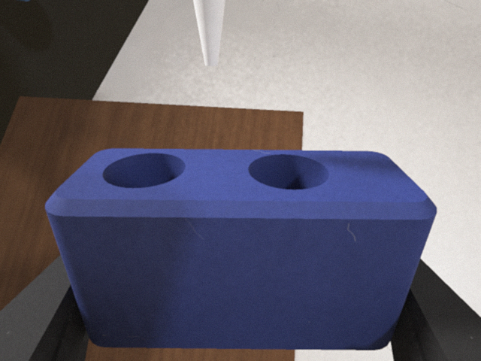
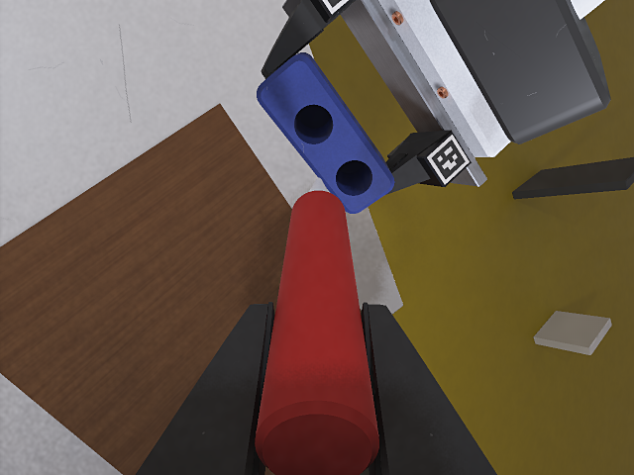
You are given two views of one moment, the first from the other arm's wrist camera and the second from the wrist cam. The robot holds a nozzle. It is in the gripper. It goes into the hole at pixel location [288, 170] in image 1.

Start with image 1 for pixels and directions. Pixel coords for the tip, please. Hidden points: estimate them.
(211, 65)

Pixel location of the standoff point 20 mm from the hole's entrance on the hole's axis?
(298, 49)

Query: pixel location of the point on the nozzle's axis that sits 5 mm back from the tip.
(210, 33)

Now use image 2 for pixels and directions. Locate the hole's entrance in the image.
(313, 124)

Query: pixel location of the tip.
(318, 180)

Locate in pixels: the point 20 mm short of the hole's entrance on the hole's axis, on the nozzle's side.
(312, 136)

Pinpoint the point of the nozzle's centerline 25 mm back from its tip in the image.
(318, 207)

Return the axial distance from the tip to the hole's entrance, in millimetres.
16.5 mm

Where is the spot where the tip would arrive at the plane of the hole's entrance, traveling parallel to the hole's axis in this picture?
(318, 167)

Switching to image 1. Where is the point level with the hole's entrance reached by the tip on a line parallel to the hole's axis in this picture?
(214, 151)

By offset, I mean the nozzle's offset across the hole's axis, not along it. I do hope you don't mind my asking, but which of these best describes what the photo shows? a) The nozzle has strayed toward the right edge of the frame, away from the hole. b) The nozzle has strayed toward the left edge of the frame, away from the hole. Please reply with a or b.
b

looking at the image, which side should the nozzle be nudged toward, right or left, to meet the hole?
right

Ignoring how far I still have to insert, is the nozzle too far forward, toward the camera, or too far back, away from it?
It's too far back.

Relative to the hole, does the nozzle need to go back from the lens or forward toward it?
Forward toward the lens, 7.8 mm.

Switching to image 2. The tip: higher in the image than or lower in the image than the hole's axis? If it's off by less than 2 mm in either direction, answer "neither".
Lower

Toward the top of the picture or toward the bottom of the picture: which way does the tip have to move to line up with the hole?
Up
